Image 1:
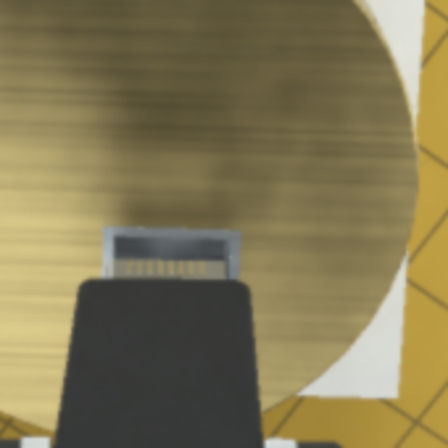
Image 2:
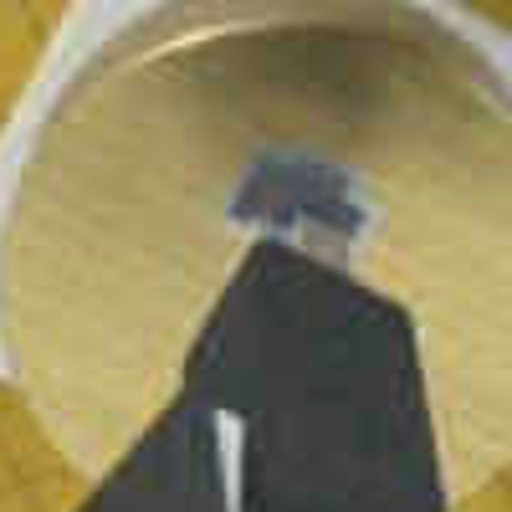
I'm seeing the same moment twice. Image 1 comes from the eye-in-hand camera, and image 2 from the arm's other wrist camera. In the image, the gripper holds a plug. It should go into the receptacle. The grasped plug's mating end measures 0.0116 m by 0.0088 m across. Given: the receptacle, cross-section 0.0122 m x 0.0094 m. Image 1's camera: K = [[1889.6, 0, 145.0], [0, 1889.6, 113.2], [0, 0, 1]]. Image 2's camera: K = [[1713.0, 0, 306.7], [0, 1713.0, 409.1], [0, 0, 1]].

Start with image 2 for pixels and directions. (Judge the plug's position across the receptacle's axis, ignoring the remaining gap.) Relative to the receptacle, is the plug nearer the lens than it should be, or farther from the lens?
Farther
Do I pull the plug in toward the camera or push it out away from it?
Pull it in toward the camera, 1.8 mm.
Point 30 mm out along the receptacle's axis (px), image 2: (300, 343)
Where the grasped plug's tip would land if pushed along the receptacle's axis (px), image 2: (294, 229)
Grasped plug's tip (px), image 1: (165, 290)
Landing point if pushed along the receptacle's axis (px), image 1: (166, 254)
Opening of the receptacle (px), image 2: (298, 212)
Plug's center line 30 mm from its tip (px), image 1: (161, 423)
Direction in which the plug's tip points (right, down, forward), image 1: [0.02, -0.28, 0.96]
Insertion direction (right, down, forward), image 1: [0.01, -0.27, 0.96]
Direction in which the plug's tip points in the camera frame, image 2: [-0.02, -0.46, 0.89]
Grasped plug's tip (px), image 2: (294, 271)
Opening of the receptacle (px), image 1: (170, 270)
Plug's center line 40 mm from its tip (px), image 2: (303, 482)
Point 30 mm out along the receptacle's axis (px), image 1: (170, 387)
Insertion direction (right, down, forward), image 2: [-0.01, -0.47, 0.88]
